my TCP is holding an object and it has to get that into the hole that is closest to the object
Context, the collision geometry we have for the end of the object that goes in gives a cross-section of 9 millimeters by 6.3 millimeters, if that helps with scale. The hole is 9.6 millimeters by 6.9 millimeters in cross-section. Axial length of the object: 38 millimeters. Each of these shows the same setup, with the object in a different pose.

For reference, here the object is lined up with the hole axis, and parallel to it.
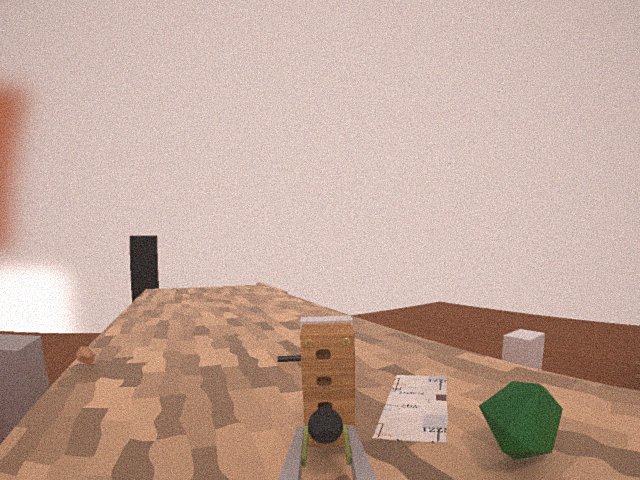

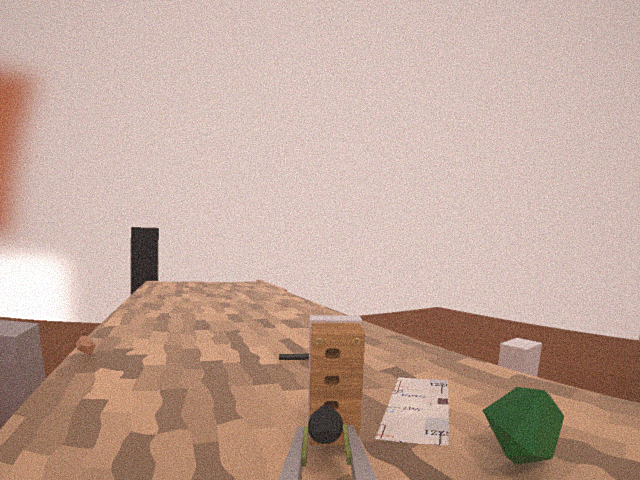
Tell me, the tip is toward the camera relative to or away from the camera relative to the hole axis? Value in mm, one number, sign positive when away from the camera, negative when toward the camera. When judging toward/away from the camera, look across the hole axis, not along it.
0
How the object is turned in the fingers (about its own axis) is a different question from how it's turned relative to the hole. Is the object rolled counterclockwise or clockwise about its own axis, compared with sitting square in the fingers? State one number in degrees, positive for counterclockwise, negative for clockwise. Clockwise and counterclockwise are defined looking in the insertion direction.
0.0
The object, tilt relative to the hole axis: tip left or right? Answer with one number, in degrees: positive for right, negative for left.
+1.7

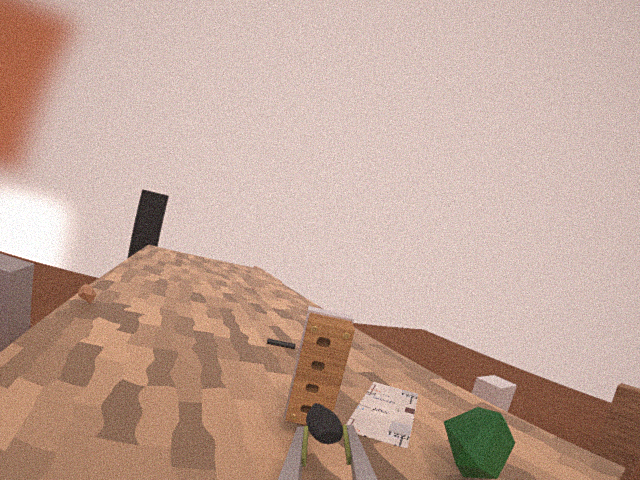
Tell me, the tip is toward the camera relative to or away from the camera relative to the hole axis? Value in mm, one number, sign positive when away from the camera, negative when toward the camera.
-1
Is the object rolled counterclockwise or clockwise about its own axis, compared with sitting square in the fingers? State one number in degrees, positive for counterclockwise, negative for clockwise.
-11.4
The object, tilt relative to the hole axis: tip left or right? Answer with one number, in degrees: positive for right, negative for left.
-12.0

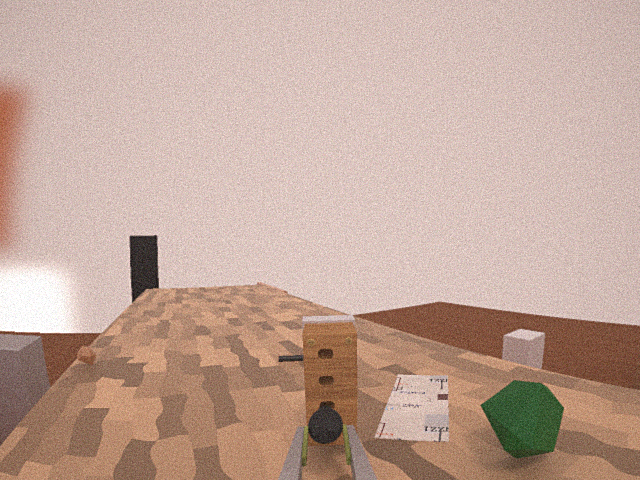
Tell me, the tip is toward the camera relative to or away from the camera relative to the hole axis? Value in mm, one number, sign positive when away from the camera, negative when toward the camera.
0
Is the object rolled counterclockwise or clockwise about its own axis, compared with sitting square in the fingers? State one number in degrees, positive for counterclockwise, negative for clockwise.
+6.8
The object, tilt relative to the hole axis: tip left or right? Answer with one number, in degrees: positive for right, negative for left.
0.0

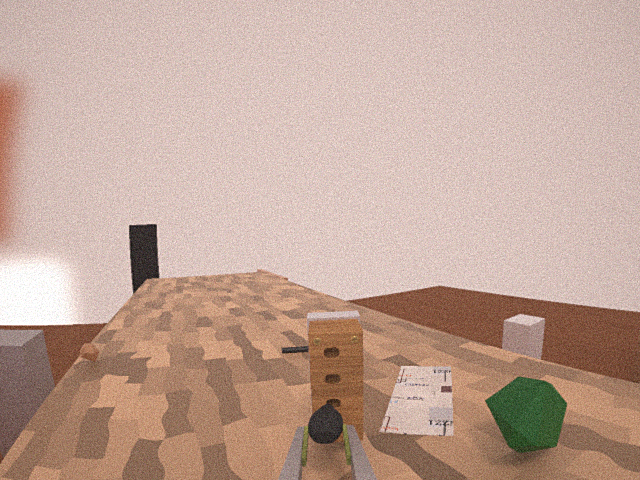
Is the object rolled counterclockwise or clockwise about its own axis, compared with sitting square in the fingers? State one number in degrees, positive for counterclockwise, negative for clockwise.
+2.1
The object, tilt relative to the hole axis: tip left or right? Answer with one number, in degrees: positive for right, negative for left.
+3.9

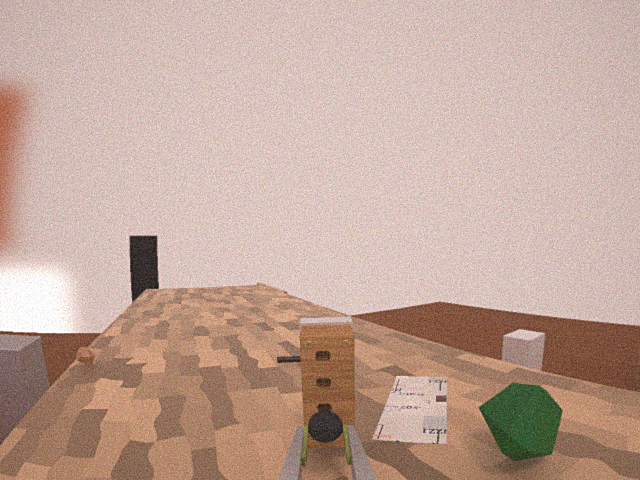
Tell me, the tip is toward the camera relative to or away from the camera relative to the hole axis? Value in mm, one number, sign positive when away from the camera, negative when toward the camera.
+2
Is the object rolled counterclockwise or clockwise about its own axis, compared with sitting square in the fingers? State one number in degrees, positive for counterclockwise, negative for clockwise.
0.0
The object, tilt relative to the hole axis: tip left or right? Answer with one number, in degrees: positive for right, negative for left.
-0.6

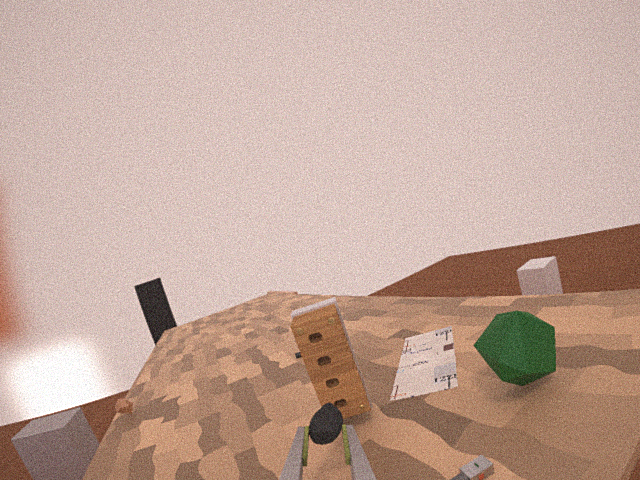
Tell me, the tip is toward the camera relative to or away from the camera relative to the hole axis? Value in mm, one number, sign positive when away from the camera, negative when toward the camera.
+3
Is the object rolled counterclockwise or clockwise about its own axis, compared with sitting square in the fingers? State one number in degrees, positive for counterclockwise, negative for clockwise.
+18.8
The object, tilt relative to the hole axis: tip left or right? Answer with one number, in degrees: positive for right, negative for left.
+5.4
